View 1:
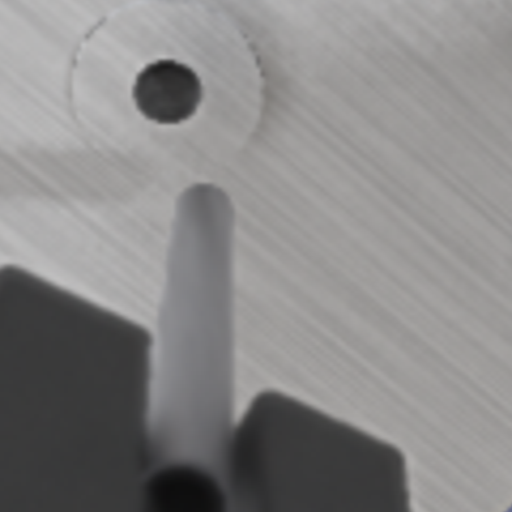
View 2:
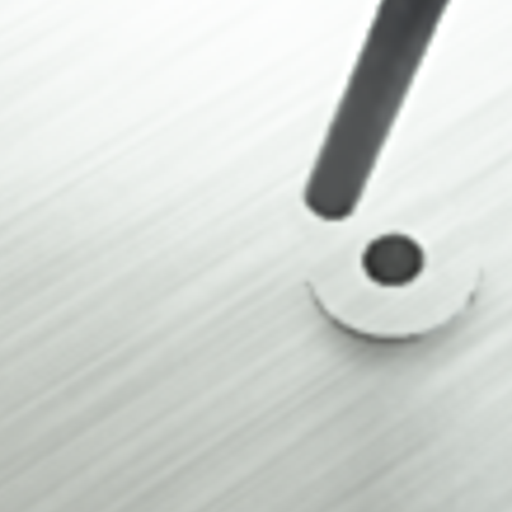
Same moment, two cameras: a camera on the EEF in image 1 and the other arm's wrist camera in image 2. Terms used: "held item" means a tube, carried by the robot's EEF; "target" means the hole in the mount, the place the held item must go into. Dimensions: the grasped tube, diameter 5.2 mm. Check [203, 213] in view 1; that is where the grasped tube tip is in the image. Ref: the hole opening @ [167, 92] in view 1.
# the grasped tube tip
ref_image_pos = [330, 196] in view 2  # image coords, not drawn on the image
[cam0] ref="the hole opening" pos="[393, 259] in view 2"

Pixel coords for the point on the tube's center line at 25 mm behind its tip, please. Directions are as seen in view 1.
[199, 272]

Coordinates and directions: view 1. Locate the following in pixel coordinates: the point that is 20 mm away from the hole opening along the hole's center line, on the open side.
[161, 188]

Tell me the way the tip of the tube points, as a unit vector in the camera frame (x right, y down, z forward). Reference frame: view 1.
[-0.04, -0.26, 0.97]

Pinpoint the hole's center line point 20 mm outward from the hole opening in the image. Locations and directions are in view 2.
[384, 143]

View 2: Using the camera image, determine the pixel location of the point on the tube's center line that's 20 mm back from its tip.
[381, 79]

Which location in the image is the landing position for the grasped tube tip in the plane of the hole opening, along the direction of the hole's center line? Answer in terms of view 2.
[340, 282]

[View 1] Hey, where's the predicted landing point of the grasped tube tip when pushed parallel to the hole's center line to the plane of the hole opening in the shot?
[205, 139]

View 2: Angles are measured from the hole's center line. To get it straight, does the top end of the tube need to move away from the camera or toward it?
Away

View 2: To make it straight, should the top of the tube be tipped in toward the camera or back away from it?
It should be tipped 5 degrees back away from the camera.

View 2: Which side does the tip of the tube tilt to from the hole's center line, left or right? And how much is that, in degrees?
15° left

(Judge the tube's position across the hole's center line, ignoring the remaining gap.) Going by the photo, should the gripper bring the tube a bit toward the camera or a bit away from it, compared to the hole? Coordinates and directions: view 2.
A bit away from the camera, 2.0 mm.

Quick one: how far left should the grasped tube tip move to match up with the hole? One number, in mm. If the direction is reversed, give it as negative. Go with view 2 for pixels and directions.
-5.3

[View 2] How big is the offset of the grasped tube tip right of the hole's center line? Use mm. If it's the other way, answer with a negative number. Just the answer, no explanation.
-5.3
